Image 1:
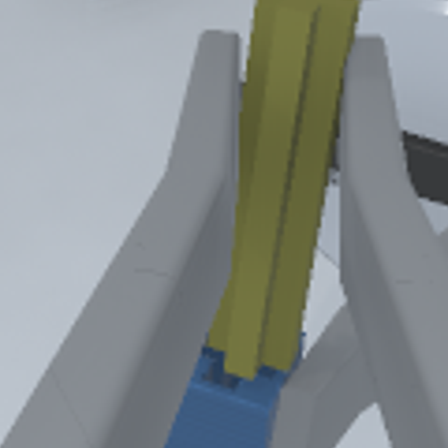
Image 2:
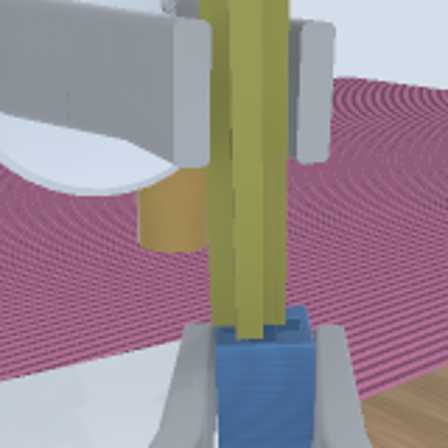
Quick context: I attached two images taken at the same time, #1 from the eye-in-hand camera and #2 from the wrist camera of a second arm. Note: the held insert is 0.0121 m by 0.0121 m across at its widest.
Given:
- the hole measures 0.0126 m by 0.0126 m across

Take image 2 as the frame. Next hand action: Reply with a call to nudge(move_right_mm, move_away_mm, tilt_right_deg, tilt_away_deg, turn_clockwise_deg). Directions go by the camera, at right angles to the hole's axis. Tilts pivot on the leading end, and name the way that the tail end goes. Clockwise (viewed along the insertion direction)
nudge(2.4, 0.2, 0, 9, 1)
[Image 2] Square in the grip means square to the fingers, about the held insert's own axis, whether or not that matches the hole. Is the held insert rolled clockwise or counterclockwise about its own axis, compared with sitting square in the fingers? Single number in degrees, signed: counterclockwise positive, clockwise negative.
-16
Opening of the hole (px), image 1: x=235, y=352
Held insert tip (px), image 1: x=252, y=350
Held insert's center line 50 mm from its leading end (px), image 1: x=302, y=34
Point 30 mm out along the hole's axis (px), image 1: x=249, y=193
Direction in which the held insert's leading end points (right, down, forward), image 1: [-0.13, 0.88, 0.45]
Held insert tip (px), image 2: x=248, y=318
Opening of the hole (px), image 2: x=262, y=324
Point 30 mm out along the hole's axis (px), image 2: x=261, y=146
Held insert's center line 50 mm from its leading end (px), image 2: x=243, y=10
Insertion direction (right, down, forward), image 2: [0.01, 0.90, 0.43]
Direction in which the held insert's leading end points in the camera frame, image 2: [0.00, 0.83, 0.56]
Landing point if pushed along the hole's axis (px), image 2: x=248, y=325
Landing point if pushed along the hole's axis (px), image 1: x=251, y=356
